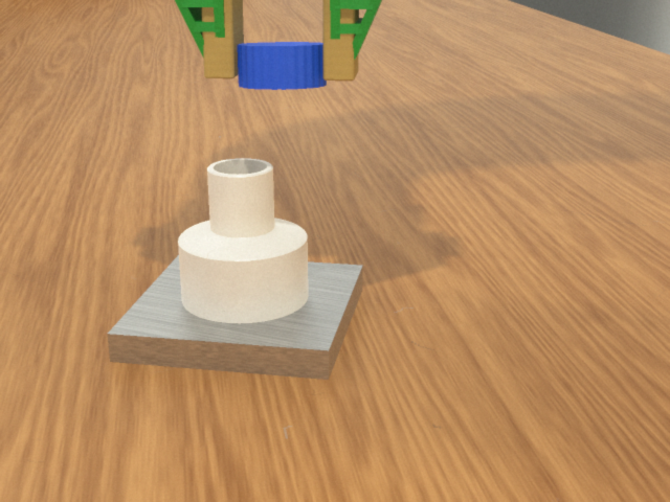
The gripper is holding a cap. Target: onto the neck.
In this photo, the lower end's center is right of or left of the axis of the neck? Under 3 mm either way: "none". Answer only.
right
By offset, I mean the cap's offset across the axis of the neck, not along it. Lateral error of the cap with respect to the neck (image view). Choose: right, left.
Right
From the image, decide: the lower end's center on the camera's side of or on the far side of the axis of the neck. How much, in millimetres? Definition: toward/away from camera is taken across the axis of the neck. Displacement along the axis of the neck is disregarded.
far side, 0.2 mm
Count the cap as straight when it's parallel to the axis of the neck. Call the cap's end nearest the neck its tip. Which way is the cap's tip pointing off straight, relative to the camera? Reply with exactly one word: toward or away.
toward
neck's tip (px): (240, 166)
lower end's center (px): (282, 85)
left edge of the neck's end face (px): (207, 167)
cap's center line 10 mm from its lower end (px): (281, 49)
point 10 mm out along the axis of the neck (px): (238, 132)
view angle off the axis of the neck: 74 deg
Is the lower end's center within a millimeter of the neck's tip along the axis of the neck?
no
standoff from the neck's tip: 23.3 mm
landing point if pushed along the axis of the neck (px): (284, 165)
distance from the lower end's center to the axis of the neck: 12.8 mm
